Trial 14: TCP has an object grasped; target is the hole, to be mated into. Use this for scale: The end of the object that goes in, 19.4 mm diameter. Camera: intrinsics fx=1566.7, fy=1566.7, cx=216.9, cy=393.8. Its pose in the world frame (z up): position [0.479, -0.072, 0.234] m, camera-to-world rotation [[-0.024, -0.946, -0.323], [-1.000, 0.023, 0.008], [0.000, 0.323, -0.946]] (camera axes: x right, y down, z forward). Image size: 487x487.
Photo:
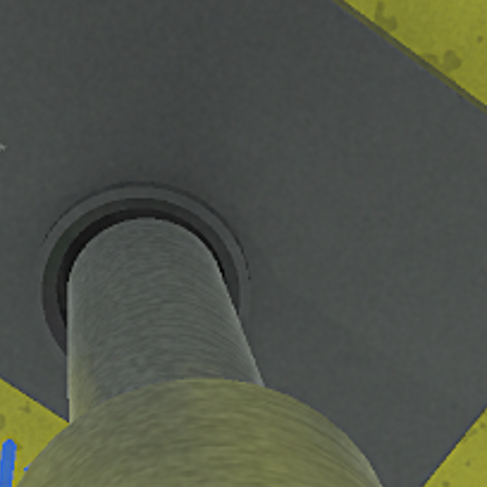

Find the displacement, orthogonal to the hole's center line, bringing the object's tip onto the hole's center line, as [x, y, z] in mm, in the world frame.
[-1.4, 0.9, 0.0]

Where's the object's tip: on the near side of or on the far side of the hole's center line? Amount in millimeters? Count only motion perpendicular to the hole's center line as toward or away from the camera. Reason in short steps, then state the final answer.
Leading end at [145, 295], hole at [140, 295]
Gap along the axis ≈ 5.2 mm
Pushed straight in, it lands at [147, 284]
Its miss has a component of 12.1 px to the near side
Scale that way ≈ 7.58 px/mm
Offset = 12.1 / 7.58 = 1.6 mm
Final answer: Near side, 1.6 mm

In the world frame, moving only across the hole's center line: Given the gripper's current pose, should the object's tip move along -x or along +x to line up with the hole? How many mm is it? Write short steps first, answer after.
Move right ≈ -0.6 mm, along [-0.20, -0.98, 0.00]
Move to the far side ≈ 1.6 mm, along [-0.98, 0.20, 0.00]
x: -0.6 × -0.2 + 1.6 × -0.98 = -1.4 mm
Final answer: -x, 1.4 mm

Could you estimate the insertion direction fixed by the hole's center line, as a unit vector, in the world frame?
[0.00, 0.00, -1.00]

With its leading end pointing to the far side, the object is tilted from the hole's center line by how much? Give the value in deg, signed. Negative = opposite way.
1

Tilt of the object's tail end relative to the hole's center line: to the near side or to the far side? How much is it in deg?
Near side, 1°

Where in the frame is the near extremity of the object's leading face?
[158, 219]

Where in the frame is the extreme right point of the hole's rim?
[225, 310]

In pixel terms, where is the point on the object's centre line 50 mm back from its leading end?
[172, 432]

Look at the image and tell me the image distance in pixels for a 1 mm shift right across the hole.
7.9

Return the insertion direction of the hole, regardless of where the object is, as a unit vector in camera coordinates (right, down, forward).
[0.00, -0.32, 0.95]
